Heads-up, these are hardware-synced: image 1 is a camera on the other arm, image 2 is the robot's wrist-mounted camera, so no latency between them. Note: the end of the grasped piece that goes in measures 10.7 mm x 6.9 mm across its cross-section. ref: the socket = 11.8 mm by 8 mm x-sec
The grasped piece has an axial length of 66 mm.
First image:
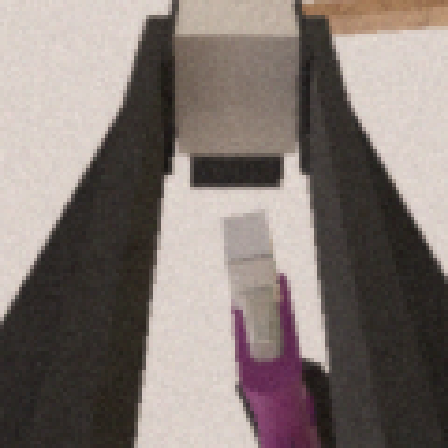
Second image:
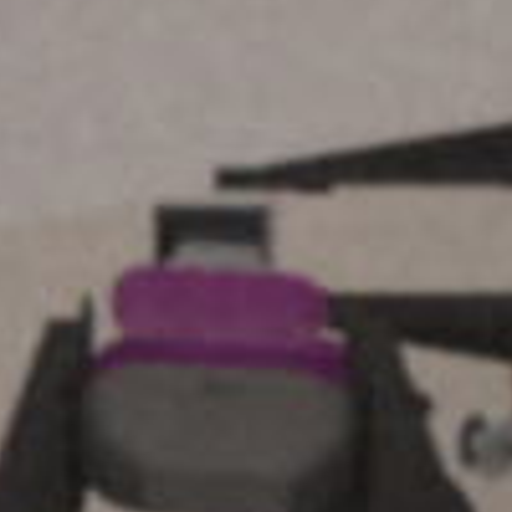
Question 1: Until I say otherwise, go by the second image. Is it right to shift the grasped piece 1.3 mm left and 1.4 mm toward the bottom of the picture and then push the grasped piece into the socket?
No. That move goes the wrong way. Swing the grasped piece's rear end 10 degrees toward the top of the picture, pivoting on its tip. Twist it 3 degrees counterclockwise, as seen from its rear end. Move the grasped piece 1.3 mm left and 1.4 mm toward the top of the picture. Then push it straight in.
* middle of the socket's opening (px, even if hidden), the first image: [236, 154]
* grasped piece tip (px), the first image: [245, 234]
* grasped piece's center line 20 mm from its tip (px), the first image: [267, 341]
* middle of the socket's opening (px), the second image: [210, 250]
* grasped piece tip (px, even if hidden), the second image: [217, 268]
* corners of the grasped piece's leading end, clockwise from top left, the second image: [180, 242], [258, 246], [255, 295], [177, 290]
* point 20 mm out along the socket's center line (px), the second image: [206, 263]
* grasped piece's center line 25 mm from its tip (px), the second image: [217, 329]
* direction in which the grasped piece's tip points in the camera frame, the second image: [0.04, -0.23, 0.97]
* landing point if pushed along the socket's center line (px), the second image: [219, 259]
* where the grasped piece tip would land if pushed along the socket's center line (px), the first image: [246, 159]
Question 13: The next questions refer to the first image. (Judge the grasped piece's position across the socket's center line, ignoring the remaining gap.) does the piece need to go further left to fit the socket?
yes
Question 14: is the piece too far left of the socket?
no
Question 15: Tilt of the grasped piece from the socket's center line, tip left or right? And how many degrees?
10 degrees left
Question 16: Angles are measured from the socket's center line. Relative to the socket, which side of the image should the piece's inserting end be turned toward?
Right
